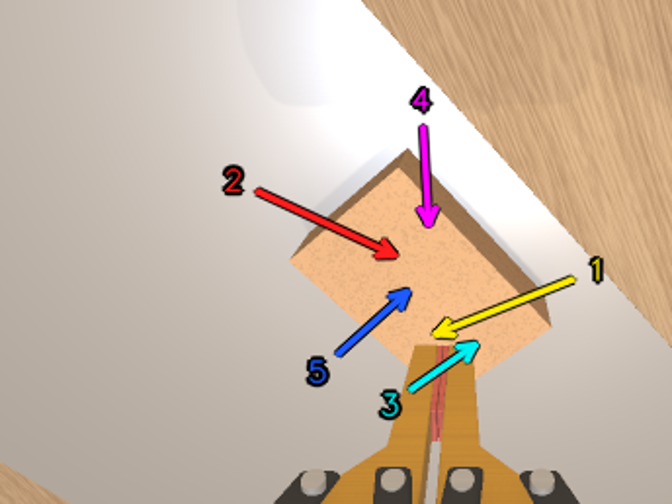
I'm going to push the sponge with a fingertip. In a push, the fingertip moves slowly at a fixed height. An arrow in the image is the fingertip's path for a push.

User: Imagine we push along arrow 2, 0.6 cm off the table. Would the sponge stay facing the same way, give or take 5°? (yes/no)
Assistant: yes

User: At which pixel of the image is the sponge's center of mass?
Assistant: (427, 279)

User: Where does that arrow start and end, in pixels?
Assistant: From (258, 191) to (394, 255)
